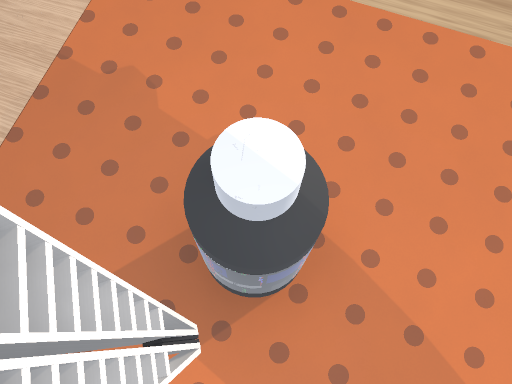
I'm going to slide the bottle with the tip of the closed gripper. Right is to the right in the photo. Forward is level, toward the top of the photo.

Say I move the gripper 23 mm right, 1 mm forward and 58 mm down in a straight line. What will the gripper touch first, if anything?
Nothing
